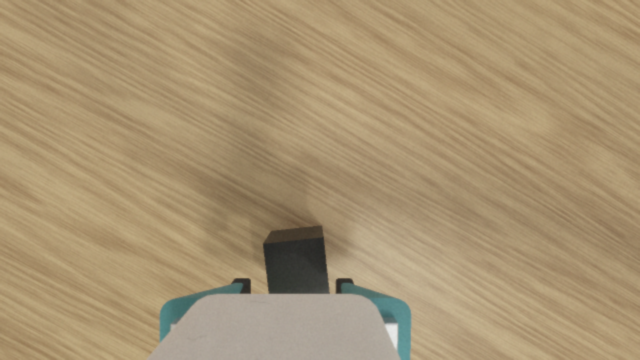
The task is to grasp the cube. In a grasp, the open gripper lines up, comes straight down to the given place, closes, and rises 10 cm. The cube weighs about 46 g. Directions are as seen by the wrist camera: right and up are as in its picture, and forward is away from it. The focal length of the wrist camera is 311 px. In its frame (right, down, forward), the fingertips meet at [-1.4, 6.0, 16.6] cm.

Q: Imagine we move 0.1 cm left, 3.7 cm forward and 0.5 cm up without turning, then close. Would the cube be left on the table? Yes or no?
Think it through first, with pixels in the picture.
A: Open fingertips: [262, 264] and [331, 264]
Their height above the table: 2.3 cm
Way in: clear.
The fingers overlap it by 1.4 cm from their tips.
Width at the pads: 3.8 cm
Once gripped, the pads press on it about 5° from head-on.
Weight: about 46 g
Center of mass: [298, 261], 0.1 cm horizontally from the middle of where it's gripped
The pads can hold that.
Answer: No
